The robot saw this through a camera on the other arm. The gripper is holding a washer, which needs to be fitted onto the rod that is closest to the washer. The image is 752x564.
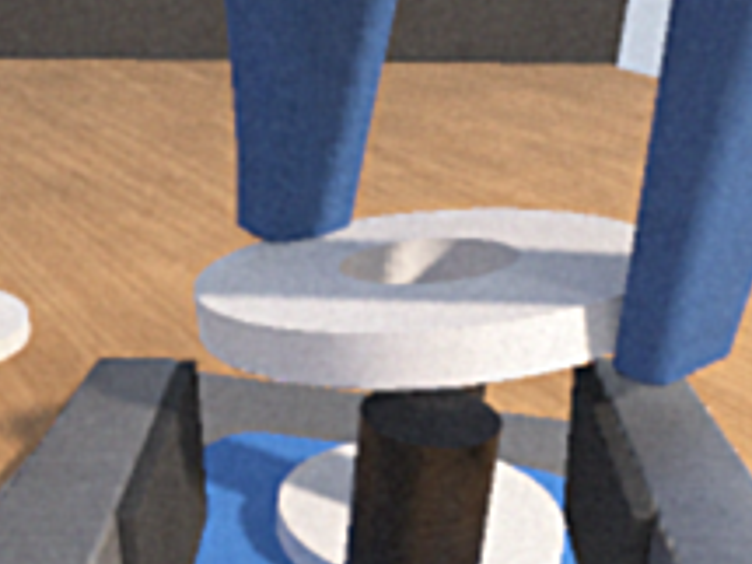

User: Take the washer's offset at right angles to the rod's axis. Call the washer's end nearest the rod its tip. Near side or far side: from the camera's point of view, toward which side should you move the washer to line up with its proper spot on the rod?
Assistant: Far side

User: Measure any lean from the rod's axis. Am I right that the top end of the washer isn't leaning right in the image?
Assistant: Yes

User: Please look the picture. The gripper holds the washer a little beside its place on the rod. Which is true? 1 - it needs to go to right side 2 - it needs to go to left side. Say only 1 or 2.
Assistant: 1

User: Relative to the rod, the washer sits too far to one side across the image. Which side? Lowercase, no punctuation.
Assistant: left

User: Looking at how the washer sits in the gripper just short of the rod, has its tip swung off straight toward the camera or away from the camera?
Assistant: Its tip has swung 3° toward the camera.

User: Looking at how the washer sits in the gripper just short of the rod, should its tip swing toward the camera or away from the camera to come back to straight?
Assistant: Its tip should swing 3° away from the camera.

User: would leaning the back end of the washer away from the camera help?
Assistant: no
